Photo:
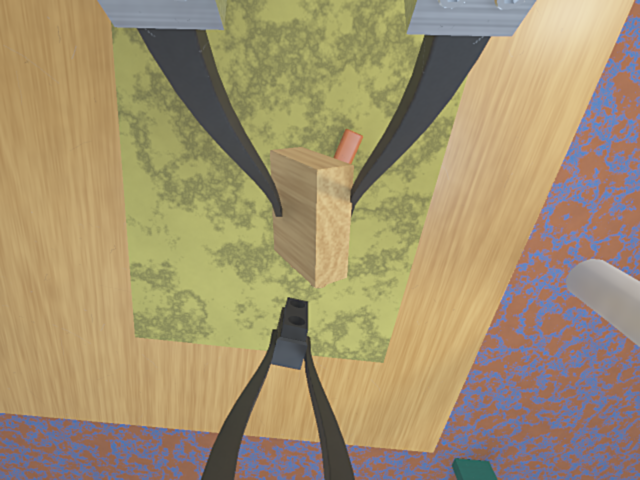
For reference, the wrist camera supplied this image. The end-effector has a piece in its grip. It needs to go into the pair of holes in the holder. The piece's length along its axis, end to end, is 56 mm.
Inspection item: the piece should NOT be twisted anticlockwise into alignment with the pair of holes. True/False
True
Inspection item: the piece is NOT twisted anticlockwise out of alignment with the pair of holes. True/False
False
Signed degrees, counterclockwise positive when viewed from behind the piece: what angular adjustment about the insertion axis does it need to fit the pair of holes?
-32
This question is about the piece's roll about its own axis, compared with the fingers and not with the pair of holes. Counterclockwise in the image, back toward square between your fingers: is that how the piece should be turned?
No
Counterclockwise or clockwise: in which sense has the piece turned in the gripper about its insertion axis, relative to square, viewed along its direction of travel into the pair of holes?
Counterclockwise
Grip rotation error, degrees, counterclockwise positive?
+32°
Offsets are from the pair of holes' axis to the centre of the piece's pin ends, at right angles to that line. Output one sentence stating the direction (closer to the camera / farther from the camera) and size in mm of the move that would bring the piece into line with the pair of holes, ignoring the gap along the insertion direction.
Move it 16.5 mm farther from the camera.
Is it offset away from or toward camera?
Toward
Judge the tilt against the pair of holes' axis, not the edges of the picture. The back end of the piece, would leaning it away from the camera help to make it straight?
Yes
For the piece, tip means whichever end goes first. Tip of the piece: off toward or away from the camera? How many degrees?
Away, 12°
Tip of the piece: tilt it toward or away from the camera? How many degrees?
Toward, 12°
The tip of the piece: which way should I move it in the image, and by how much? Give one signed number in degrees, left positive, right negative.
13°
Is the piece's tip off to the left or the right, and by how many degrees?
The right, 13°
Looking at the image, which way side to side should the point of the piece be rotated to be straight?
Left
